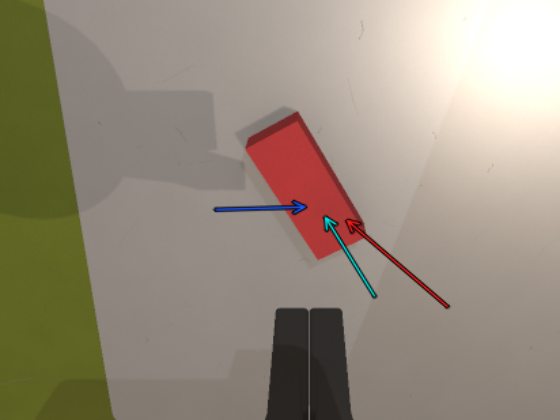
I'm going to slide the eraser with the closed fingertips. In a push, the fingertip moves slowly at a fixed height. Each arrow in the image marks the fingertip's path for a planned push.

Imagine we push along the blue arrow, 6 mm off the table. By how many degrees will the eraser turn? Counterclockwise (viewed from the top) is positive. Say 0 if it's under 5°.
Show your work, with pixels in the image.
The push goes from [215, 209] to [304, 207].
In the image, it goes mostly right.
The center of mass is at [308, 188].
The push's line passes below the center of mass.
Pushing right, below the center of mass, turns it counterclockwise.
Answer: 22
